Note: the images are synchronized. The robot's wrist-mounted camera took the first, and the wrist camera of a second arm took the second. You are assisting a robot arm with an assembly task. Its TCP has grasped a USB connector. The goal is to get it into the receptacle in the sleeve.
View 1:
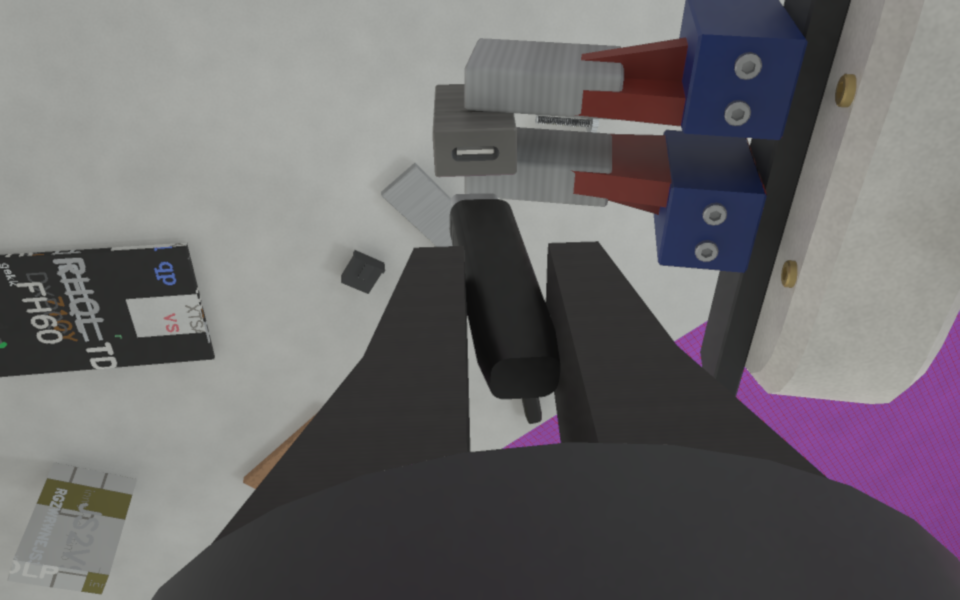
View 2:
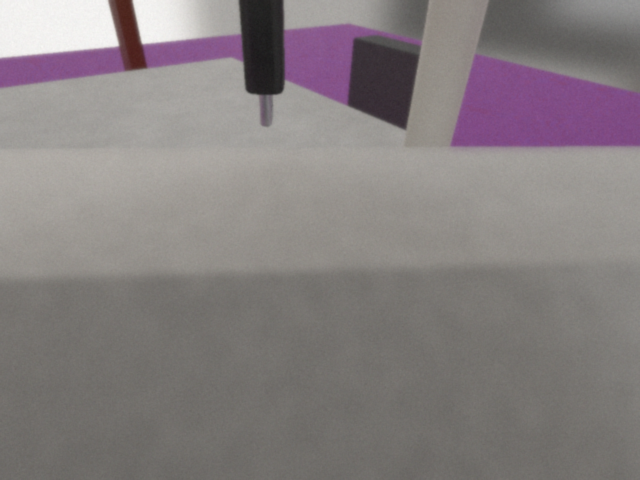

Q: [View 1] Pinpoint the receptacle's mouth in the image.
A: [475, 153]
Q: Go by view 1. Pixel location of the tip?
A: [474, 199]
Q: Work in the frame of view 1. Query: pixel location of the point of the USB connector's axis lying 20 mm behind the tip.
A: [491, 260]
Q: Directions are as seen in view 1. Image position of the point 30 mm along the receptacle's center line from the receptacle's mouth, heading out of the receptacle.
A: [479, 240]
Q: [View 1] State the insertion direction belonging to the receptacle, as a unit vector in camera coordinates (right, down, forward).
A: [-0.03, -0.58, 0.81]
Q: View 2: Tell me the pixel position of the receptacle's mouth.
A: [288, 157]
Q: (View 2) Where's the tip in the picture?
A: [267, 120]
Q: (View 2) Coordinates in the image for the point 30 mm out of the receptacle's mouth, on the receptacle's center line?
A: [286, 8]
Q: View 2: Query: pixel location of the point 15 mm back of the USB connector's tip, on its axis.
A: [263, 46]
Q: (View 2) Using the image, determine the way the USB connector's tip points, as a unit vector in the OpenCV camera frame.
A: [-0.04, 0.79, 0.61]
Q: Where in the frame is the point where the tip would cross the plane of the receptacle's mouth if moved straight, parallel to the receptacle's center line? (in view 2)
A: [268, 157]
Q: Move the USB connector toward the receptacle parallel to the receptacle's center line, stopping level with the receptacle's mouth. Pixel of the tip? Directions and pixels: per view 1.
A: [473, 177]
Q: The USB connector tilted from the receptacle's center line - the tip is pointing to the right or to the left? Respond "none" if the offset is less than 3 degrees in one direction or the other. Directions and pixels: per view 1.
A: left
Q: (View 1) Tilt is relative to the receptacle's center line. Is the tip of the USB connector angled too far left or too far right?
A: Too far left
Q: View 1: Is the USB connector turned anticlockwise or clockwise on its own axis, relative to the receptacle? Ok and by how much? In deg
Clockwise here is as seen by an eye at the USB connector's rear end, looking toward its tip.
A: 5 degrees clockwise
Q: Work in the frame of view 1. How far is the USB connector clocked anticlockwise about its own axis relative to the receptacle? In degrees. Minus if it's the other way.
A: -5
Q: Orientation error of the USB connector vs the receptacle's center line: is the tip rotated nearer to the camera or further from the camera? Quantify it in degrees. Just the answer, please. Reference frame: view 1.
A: 0 degrees
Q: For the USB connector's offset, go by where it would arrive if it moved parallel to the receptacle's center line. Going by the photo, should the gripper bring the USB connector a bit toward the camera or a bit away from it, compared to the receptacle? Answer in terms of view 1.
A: A bit toward the camera, 4.6 mm.
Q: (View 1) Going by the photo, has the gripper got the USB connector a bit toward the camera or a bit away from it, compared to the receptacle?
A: A bit away from the camera, 4.6 mm.
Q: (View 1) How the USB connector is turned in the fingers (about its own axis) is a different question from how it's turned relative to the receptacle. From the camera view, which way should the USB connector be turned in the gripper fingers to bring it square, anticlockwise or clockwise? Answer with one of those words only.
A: anticlockwise
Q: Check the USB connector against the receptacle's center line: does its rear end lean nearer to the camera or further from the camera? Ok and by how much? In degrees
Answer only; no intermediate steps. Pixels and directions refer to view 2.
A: 6 degrees nearer
